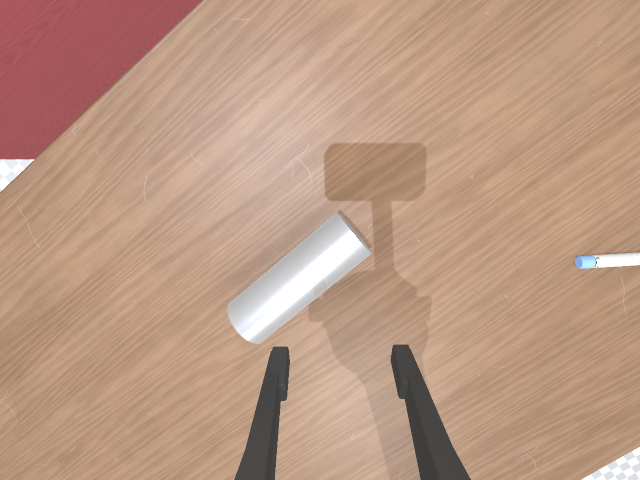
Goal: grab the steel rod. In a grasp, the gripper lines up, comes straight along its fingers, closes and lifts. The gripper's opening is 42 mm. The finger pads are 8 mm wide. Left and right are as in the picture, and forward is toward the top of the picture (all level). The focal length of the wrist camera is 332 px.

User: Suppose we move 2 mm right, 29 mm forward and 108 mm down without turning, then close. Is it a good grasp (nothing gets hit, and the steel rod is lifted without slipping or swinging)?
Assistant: No

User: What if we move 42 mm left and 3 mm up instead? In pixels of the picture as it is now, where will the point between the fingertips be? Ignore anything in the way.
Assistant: [236, 357]

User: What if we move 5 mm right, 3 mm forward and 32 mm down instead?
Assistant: [346, 311]

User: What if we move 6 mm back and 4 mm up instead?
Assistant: [339, 373]

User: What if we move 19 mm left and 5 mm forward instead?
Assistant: [294, 343]
